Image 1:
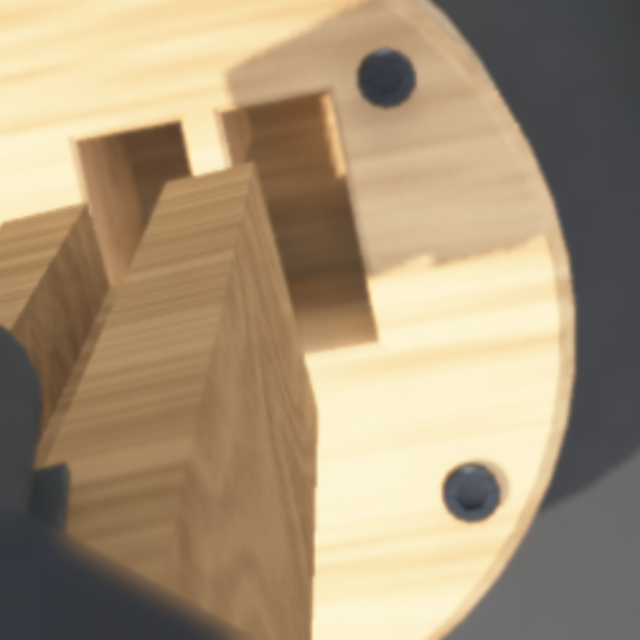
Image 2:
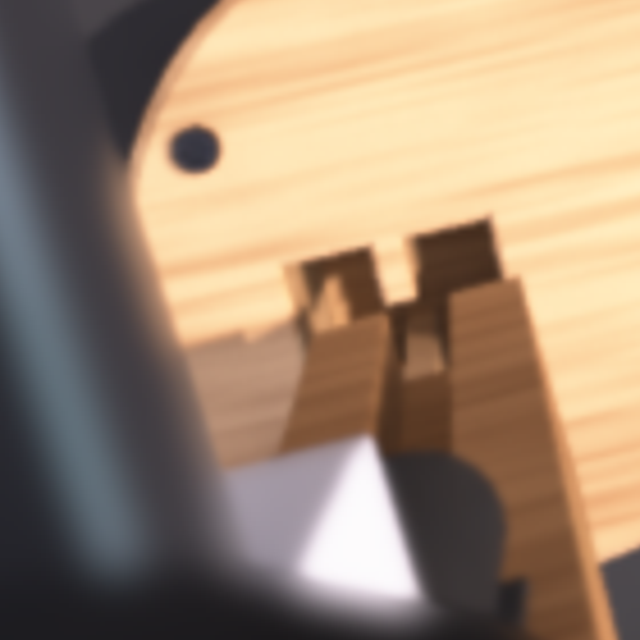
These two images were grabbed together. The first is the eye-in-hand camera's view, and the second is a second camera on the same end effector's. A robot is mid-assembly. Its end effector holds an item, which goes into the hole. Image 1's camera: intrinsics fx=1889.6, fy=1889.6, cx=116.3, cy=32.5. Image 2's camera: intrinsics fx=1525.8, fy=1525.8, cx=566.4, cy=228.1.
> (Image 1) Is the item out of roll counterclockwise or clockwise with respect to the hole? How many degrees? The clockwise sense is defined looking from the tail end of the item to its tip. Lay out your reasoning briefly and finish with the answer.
Across its tip, its midline runs from [35, 344] to [286, 287]
Matched to the hole, that would run from [34, 338] to [287, 292]
So it's rolled about 3° counterclockwise
Answer: counterclockwise, 3°
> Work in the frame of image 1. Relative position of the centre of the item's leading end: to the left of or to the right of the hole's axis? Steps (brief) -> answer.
Tip at [159, 316], hole at [227, 241]
Gap along the axis ≈ 27.4 mm
Pushed straight in, it lands at [184, 251]
Its miss has a component of 42.4 px left
Scale that way ≈ 9.26 px/mm
Offset = 42.4 / 9.26 = 4.6 mm
Answer: left
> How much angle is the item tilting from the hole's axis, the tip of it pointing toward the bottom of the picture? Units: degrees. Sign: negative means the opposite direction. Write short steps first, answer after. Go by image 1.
Tip at [159, 316]
50 mm back along its center line: [91, 520]
If it were straight, that would be at [88, 505]
The difference has a component of 15.5 px toward the bottom of the picture
At about 14.31 px/mm, that's 15.5 / 14.31 = 1.1 mm
Its tail end leans asin(1.1 / 50) = 1° that way, so its tip points toward the top of the picture
Answer: -1
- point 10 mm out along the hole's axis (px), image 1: [220, 263]
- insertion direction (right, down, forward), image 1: [0.12, -0.11, 0.99]
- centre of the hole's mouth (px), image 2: [410, 341]
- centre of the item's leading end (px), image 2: [446, 402]
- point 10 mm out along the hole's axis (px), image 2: [409, 365]
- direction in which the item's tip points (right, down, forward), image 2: [-0.08, -0.21, 0.98]
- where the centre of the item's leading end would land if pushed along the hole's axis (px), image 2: [444, 332]
